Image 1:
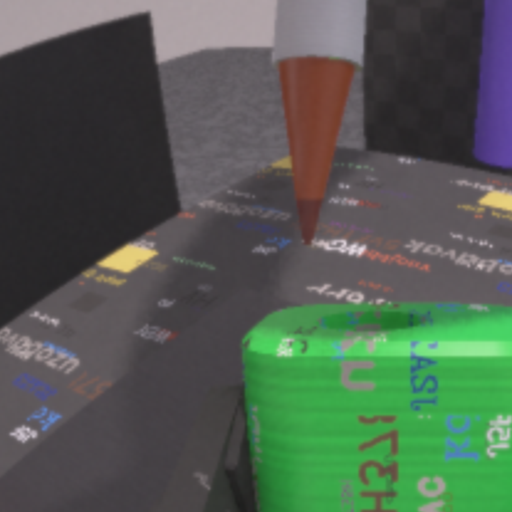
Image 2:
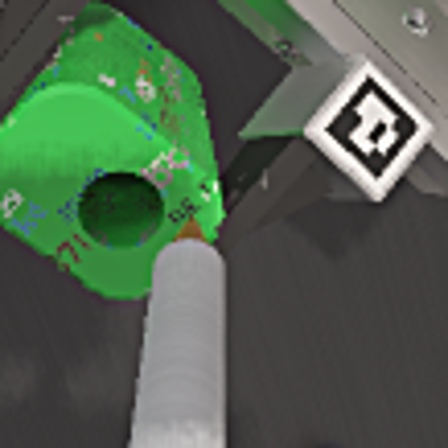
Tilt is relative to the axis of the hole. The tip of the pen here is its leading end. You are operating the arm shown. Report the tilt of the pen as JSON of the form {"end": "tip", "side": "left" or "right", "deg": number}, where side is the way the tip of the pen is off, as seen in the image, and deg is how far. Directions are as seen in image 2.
{"end": "tip", "side": "right", "deg": 4}
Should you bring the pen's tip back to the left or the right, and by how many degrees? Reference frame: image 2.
The left, 4°
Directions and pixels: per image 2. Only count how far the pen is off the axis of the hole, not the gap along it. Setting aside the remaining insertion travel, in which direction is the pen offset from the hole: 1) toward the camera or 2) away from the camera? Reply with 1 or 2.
1
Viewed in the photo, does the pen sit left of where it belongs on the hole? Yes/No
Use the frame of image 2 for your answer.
No
